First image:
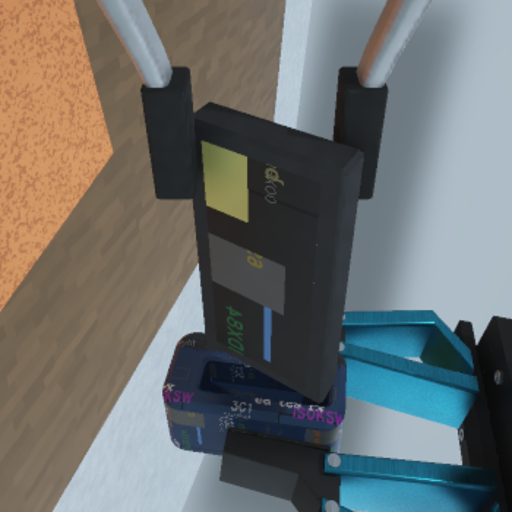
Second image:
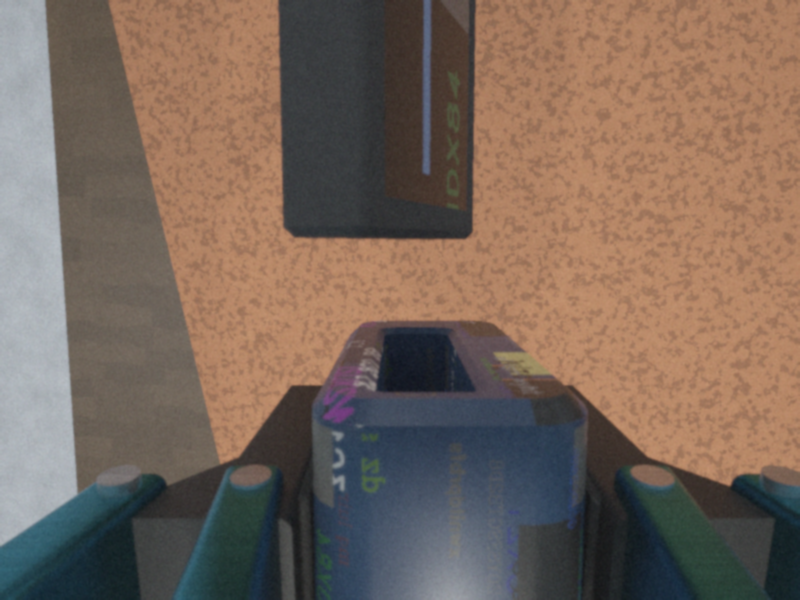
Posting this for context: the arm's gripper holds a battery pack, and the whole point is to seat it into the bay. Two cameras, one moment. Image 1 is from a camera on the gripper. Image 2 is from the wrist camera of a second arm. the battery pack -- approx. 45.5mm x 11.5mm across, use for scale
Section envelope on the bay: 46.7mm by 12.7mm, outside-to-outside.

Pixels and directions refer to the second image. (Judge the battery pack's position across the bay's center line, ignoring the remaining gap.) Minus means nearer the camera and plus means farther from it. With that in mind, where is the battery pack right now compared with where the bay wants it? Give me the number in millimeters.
-1.6 mm
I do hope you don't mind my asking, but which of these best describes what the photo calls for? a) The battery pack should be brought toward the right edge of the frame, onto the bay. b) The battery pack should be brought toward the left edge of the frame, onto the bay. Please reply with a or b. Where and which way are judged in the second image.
a
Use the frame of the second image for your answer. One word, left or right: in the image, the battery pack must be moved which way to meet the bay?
right
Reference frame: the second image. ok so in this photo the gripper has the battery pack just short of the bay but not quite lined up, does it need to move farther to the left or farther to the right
farther to the right
